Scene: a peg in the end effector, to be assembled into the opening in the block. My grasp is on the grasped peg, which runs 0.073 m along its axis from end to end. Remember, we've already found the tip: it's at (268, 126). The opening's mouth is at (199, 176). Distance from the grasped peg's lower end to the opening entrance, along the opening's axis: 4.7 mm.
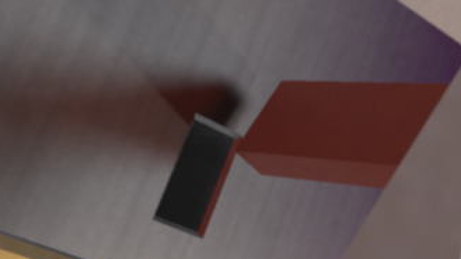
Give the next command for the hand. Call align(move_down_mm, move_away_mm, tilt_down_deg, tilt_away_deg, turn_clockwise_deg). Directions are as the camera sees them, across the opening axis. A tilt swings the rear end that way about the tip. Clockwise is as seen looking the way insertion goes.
align(6.8, -5.5, 0, 4, -15)
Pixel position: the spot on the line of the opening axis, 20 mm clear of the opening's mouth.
(308, 190)
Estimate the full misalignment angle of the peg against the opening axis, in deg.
4
